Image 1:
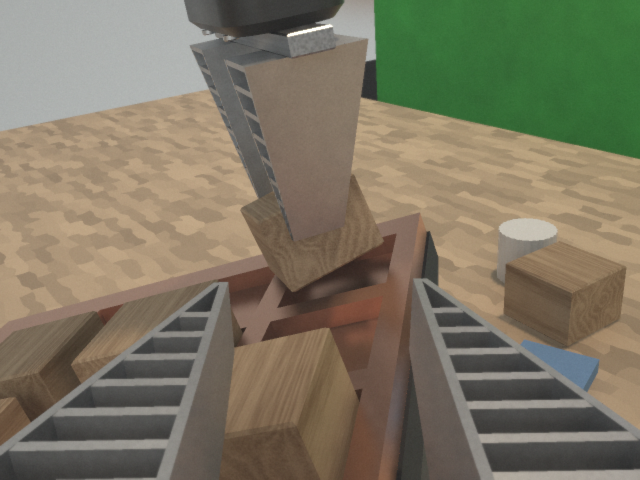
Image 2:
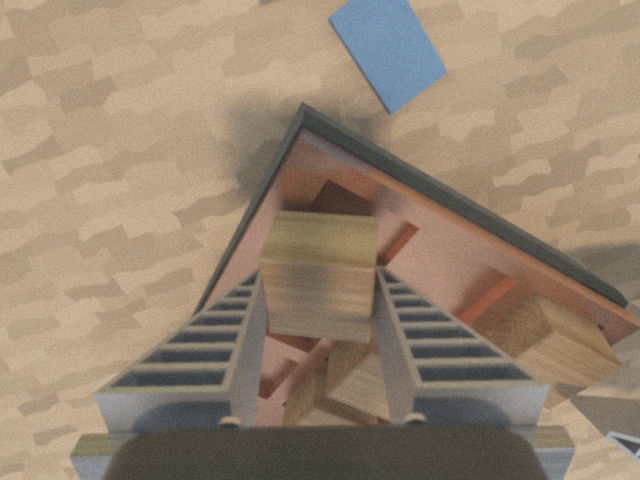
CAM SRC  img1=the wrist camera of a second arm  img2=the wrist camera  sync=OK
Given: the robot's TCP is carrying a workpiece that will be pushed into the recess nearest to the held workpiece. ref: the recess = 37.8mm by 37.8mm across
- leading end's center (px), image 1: (324, 257)
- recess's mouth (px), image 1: (339, 268)
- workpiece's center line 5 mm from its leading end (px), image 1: (318, 245)
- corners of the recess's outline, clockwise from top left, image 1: (301, 257), (396, 233), (386, 282), (276, 308)
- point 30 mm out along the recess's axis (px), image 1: (309, 190)
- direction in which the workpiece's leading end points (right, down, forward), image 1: [0.41, 0.87, 0.28]
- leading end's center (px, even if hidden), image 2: (328, 251)
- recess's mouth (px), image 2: (346, 241)
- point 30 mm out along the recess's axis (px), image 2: (344, 299)
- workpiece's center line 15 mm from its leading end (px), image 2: (322, 280)
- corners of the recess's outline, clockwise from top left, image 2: (327, 178), (420, 228), (362, 293), (278, 253)
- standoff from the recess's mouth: 3 mm
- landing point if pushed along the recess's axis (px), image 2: (328, 245)
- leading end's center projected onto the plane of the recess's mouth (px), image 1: (328, 266)
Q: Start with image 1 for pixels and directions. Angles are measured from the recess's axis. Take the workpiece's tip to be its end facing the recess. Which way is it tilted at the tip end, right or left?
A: right
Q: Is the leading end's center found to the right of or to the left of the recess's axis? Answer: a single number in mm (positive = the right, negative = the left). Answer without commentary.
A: -3
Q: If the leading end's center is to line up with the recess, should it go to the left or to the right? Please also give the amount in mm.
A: 3 mm right
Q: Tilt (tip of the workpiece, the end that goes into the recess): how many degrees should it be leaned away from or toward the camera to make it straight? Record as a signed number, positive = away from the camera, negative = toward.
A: 3°
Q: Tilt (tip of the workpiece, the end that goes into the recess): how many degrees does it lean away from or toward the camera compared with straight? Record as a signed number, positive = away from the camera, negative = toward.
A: -3°
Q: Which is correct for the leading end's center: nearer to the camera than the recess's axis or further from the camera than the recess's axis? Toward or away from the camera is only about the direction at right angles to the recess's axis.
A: further
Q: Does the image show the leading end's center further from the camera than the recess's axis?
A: yes
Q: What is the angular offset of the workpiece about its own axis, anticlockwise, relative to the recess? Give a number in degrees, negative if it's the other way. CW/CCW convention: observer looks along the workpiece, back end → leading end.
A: +30
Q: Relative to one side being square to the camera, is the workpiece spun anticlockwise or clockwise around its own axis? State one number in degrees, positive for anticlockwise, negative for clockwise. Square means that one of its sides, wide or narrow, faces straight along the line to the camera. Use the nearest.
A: +10
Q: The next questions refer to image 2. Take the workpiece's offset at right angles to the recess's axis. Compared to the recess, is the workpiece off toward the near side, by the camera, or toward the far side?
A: Toward the far side, 2 mm.
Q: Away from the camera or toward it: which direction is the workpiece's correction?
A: Toward the camera.
